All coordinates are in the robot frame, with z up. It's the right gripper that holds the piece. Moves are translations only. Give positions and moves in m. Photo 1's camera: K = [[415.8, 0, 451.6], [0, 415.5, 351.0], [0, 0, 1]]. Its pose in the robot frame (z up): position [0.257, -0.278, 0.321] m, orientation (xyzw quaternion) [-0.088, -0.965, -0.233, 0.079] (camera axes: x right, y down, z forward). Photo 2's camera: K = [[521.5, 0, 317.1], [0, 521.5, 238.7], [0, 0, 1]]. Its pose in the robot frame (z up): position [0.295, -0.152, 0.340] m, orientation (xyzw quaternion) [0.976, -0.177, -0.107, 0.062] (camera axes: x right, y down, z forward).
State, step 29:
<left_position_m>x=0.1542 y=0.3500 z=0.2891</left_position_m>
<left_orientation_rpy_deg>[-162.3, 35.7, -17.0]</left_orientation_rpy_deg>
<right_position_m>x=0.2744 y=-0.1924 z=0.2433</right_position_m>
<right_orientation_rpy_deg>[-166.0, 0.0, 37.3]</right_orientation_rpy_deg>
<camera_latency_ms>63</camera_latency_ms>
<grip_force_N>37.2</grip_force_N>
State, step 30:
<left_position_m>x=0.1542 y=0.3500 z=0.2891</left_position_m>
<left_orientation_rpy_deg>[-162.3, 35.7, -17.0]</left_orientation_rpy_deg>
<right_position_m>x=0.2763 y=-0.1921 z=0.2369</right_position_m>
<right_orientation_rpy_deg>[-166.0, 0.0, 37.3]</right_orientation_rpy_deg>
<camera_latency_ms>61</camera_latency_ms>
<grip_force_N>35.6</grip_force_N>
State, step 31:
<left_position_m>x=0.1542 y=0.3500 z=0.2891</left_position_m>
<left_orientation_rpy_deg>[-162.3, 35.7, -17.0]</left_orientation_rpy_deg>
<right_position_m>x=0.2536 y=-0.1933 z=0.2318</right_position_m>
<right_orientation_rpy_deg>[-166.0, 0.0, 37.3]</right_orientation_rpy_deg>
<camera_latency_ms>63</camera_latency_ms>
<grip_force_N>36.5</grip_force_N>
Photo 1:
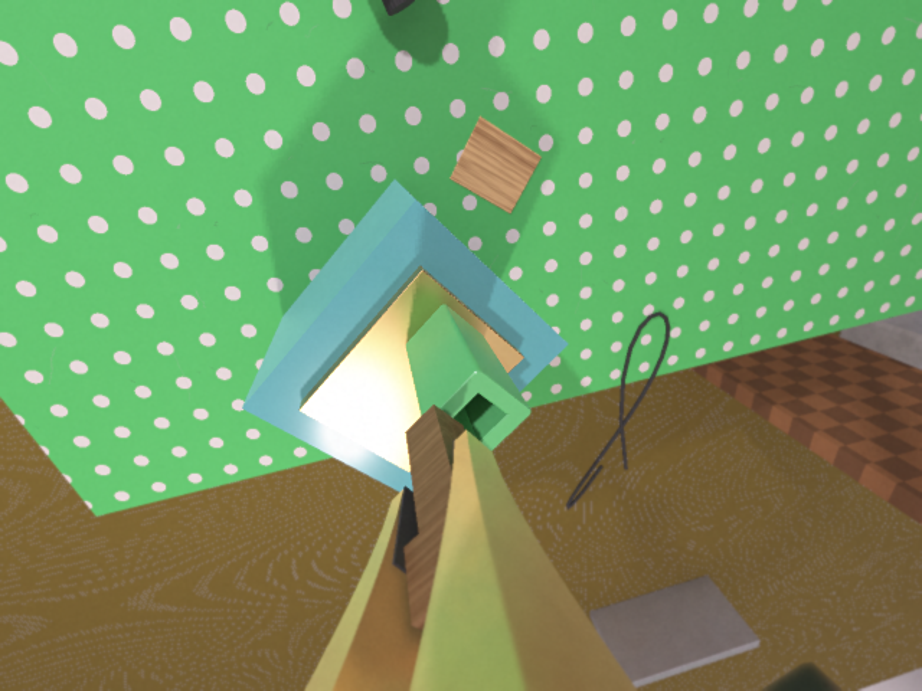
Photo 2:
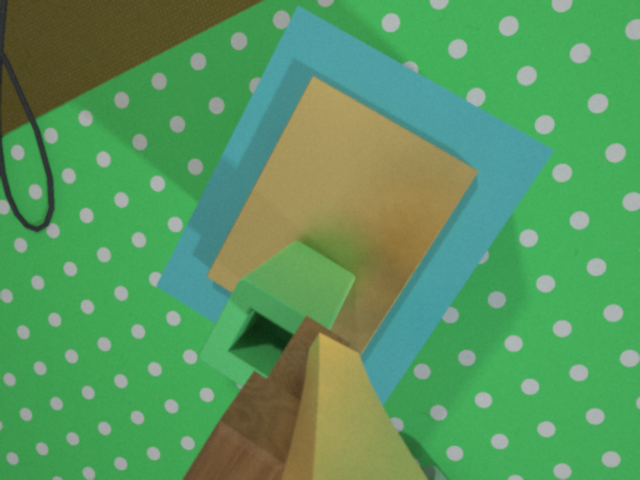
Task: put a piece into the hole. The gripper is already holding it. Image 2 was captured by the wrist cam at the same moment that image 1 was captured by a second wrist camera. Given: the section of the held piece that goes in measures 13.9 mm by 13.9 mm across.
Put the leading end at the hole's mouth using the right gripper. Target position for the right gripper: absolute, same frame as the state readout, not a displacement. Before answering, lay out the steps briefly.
Now at x=0.2536 y=-0.1933 z=0.2318
Move by x=-0.0163 y=0.0044 z=-0.0044
x: 0.2536 - 0.0163 = 0.2373
y: -0.1933 + 0.0044 = -0.1889
z: 0.2318 - 0.0044 = 0.2274
Final answer: x=0.2373 y=-0.1889 z=0.2274
